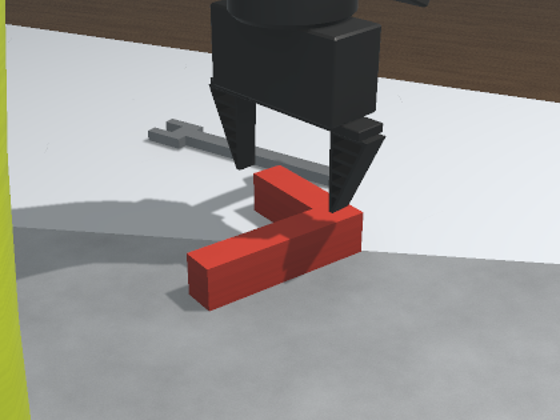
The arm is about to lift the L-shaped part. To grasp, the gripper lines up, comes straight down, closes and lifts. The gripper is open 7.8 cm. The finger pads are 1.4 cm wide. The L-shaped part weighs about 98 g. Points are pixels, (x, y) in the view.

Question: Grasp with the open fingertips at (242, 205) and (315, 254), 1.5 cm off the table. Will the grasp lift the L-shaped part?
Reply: Yes
